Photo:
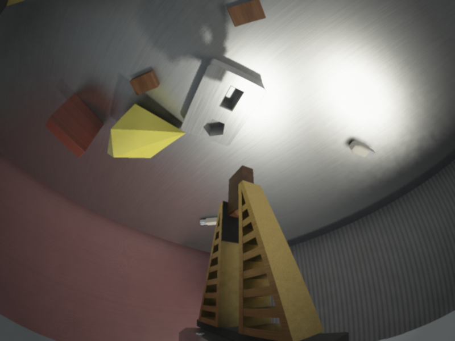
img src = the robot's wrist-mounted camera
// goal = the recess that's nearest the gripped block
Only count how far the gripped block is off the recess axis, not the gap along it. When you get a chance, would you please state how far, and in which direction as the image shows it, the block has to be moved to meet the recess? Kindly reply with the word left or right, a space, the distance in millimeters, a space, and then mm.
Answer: left 5.2 mm
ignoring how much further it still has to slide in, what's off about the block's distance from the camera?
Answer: it's too far
